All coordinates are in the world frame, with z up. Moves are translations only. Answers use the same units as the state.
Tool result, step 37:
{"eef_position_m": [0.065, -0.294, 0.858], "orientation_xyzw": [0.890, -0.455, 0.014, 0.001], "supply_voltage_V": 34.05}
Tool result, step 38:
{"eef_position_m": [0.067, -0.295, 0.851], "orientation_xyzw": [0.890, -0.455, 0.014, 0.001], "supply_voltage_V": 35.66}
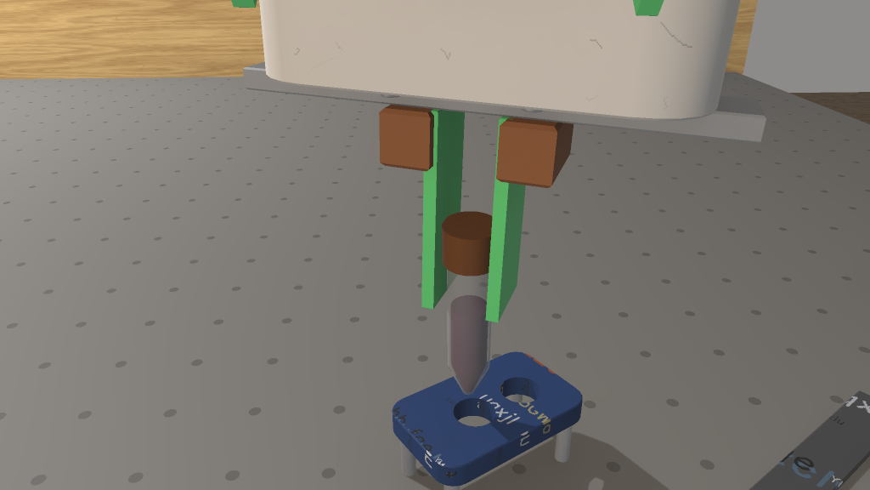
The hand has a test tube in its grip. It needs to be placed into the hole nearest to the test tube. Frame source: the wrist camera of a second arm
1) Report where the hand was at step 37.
[0.065, -0.294, 0.858]
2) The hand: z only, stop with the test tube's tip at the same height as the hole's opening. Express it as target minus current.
[0.000, 0.000, -0.007]
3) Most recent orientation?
[0.890, -0.455, 0.014, 0.001]
